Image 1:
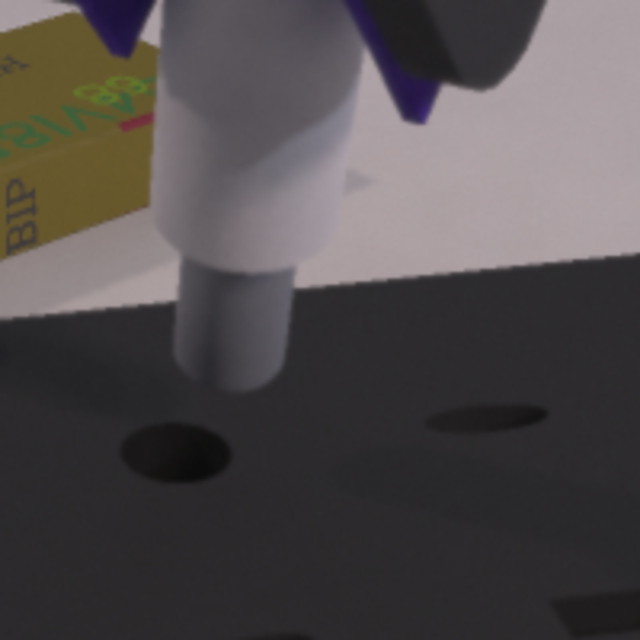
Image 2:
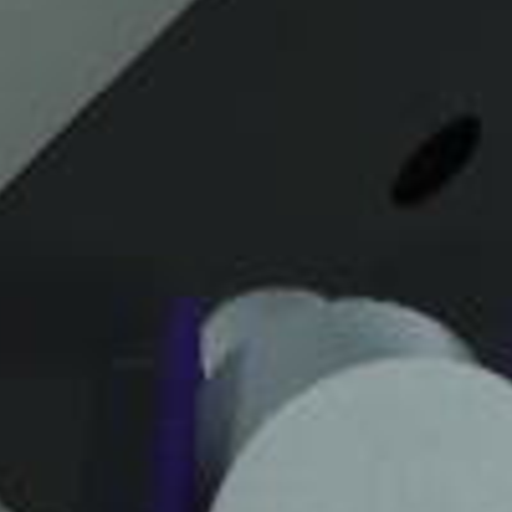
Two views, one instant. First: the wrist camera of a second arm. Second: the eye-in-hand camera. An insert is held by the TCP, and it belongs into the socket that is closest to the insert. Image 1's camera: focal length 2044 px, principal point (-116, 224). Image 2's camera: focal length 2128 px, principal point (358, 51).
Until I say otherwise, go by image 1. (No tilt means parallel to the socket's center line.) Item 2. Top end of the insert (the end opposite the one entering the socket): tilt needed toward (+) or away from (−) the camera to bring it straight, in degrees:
-16°
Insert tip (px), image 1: (228, 353)
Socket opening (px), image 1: (175, 452)
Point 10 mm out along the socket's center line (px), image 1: (178, 351)
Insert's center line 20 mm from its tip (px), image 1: (247, 175)
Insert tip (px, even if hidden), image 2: (252, 342)
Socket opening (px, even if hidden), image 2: (223, 380)
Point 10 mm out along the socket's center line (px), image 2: (215, 376)
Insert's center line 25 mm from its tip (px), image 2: (294, 403)
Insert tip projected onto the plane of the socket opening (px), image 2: (257, 347)
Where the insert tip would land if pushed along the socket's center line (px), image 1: (224, 448)
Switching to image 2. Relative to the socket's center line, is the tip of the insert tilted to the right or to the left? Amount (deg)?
10 degrees left
